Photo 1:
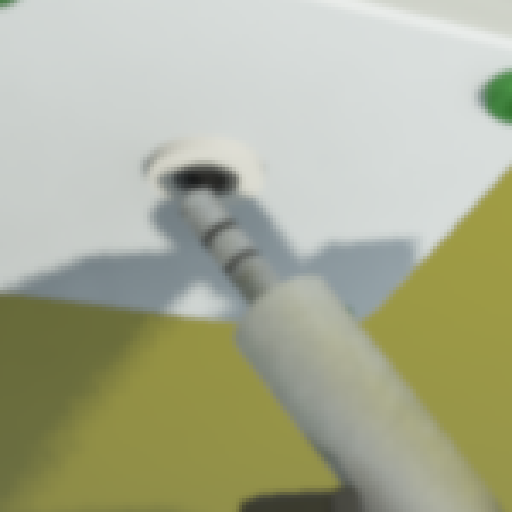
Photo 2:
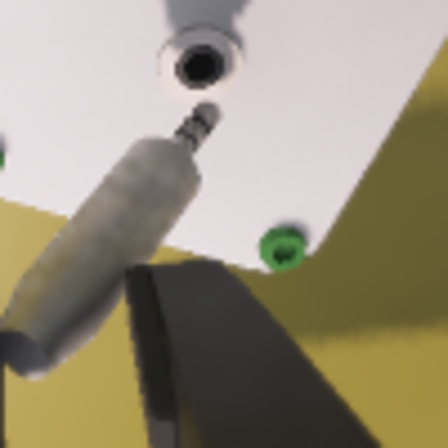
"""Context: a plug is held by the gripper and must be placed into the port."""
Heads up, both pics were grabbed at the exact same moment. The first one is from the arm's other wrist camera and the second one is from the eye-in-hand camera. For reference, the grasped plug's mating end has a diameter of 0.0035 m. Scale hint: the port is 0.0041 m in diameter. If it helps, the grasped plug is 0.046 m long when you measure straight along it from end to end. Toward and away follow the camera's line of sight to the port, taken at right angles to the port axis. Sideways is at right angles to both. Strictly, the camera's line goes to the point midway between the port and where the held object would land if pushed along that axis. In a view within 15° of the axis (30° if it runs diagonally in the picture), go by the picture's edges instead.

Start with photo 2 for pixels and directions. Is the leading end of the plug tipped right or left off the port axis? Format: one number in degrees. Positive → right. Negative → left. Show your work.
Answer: Leading end at [210, 110]
30 mm back along its center line: [99, 253]
If it were straight, that would be at [260, 255]
The difference has a component of 153.2 px left
At about 9.77 px/mm, that's 153.2 / 9.77 = 15.7 mm
Its back end leans asin(15.7 / 30) = 32° that way, so its leading end points right
So: 32
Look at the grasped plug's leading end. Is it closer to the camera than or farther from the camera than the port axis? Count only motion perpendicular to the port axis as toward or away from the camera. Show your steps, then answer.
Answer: Photo 2: leading end at [210, 110], port at [199, 67]
Photo 1: leading end at [193, 200], port at [206, 179]
Let g be the gap along the axis, d the offset away from photo 2's camera, and s the offset to the right in photo 2
s ≈ -0.5 mm
In photo 2 it looks 5.4 mm out along the axis: 0.48 g + 0.88 d = 5.4
In photo 1 it looks 1.9 mm out along the axis: 0.87 g - 0.45 d + 0.21 s = 1.9
Solving: g = 4.3 mm, d = 3.8 mm
So: farther
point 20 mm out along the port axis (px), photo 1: [209, 379]
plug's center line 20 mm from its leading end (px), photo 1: [320, 364]
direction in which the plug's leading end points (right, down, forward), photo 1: [-0.61, -0.75, 0.26]
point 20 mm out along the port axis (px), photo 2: [229, 150]
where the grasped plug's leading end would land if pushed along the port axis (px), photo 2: [204, 94]
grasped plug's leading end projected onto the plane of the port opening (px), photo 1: [193, 158]
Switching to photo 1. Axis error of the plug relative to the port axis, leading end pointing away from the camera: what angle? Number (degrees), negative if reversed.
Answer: 9
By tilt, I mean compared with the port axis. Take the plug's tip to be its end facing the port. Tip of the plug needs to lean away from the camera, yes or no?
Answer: No
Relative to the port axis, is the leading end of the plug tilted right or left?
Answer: left
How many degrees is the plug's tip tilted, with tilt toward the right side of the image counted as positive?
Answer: -31°
